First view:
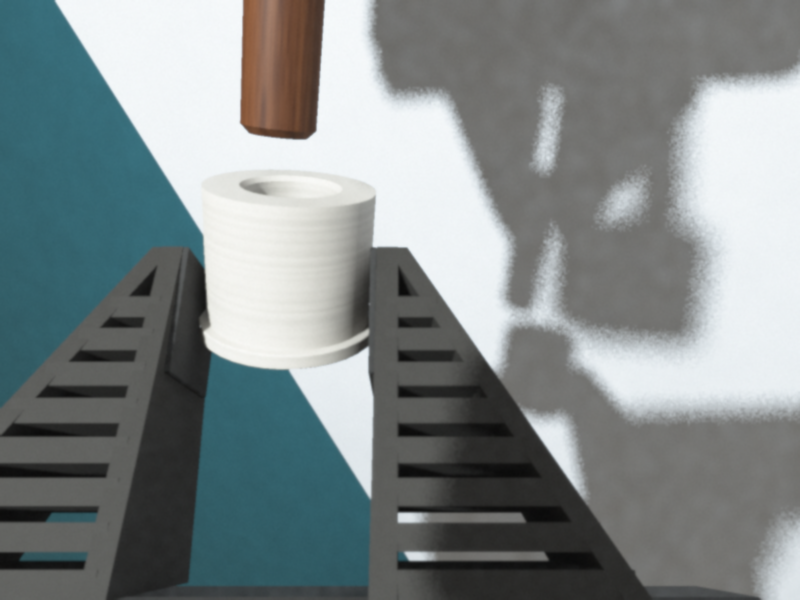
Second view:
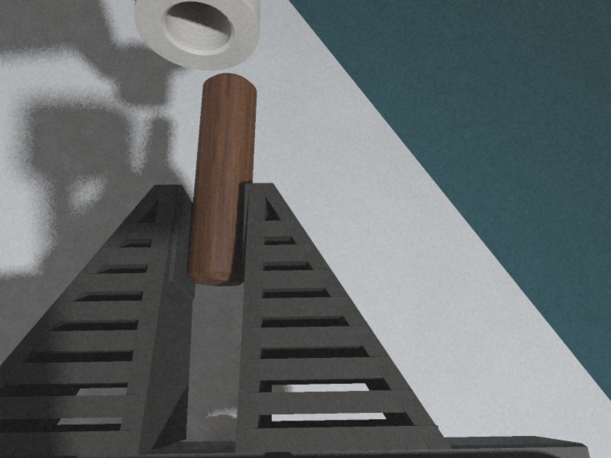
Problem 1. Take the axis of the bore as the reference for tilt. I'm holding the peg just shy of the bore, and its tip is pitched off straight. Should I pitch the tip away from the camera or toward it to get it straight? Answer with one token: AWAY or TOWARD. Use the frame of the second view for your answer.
AWAY
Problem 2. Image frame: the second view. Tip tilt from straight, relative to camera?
4.0° toward the camera.
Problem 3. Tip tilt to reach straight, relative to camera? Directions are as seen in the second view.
4.0° away from the camera.
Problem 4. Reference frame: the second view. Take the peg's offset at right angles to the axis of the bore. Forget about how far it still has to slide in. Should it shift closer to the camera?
Yes
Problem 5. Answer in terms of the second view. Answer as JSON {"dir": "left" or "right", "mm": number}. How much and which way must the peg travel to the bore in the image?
{"dir": "left", "mm": 7.8}
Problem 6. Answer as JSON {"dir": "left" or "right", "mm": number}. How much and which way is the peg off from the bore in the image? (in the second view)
{"dir": "right", "mm": 7.8}
